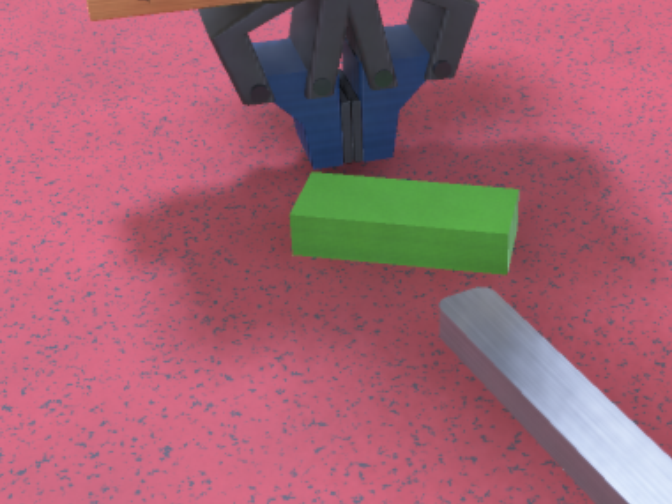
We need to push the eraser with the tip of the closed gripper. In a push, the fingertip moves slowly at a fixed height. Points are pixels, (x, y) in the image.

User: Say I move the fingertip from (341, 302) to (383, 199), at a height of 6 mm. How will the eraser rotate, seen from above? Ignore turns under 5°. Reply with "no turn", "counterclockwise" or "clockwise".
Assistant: clockwise
